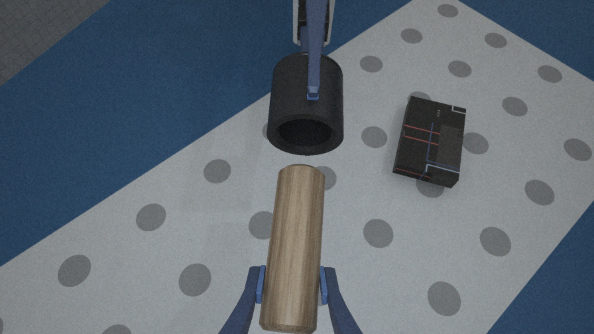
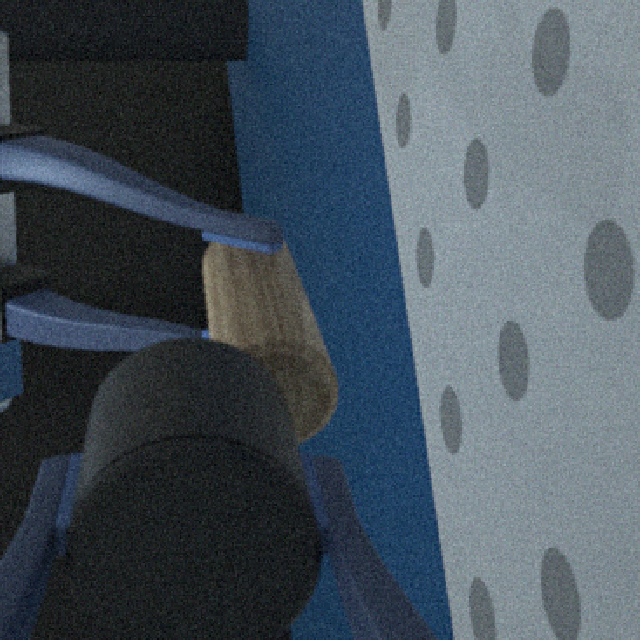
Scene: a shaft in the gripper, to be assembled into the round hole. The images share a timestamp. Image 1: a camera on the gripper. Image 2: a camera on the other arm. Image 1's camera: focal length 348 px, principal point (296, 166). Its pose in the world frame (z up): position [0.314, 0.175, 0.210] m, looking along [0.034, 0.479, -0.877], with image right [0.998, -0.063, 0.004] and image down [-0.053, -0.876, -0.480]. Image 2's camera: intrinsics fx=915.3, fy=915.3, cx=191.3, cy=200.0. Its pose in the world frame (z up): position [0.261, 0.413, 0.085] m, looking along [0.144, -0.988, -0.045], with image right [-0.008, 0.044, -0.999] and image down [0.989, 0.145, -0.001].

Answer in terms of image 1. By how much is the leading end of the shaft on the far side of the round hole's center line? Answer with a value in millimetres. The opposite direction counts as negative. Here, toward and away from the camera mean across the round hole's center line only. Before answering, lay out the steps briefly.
Image 1: tip at (302, 173), round hole at (305, 136)
Image 2: tip at (278, 400), round hole at (190, 431)
Let g be the gap along the axis, d the offset away from image 1's camera, and s the offset to the right in image 1
s ≈ -0.6 mm
In image 1 it looks 17.5 mm out along the axis: 0.85 g + 0.53 d = 17.5
In image 2 it looks 16.4 mm across the axis (right is positive): 1.0 d - 0.04 s = 16.4
Solving: g = 10.4 mm, d = 16.4 mm
=> 16.4
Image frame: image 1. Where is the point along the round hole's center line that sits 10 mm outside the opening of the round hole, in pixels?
(304, 156)
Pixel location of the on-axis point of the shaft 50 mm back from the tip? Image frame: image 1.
(291, 280)
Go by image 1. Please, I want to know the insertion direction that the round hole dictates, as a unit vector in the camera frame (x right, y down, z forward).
[0.05, -0.89, 0.46]
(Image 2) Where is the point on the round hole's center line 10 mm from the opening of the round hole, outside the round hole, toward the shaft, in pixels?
(189, 404)
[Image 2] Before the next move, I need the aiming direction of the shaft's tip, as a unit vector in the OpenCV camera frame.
[0.03, 0.29, -0.96]
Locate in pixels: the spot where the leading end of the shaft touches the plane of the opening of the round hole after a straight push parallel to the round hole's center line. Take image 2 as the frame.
(285, 427)
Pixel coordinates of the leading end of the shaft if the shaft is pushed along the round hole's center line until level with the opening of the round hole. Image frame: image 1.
(302, 154)
